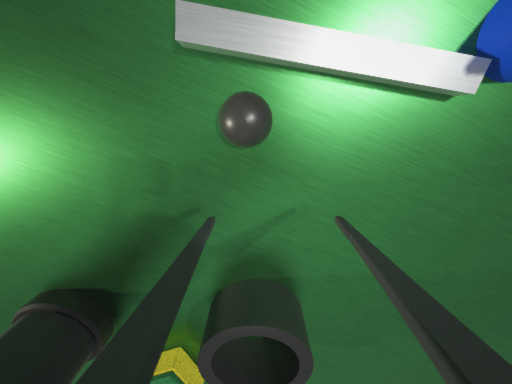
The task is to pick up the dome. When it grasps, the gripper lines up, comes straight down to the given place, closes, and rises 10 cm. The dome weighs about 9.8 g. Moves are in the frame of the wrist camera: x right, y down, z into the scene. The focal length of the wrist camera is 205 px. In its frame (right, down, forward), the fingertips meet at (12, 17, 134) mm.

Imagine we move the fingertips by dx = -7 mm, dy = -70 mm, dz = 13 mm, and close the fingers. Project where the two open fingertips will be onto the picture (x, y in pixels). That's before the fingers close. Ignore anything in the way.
(209, 118) and (318, 117)

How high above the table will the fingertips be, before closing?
3 mm

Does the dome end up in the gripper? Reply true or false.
true

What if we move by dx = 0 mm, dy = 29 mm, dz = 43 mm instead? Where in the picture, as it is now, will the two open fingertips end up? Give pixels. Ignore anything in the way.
(225, 245) and (315, 245)

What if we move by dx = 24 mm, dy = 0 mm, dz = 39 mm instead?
(253, 212) and (346, 212)

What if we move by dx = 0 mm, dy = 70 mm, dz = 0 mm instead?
(215, 325) and (334, 326)
